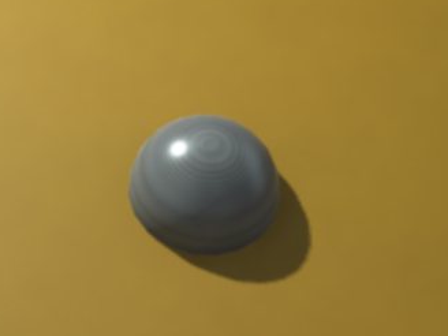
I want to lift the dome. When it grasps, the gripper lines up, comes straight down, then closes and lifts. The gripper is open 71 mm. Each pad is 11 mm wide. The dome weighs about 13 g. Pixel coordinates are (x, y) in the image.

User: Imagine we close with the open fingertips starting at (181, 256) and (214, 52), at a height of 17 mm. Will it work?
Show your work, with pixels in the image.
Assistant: Way in: clear.
The fingers overlap it by 5 mm from their tips.
They meet a corner or a slope.
That's too steep for friction to hold.
Answer: No.
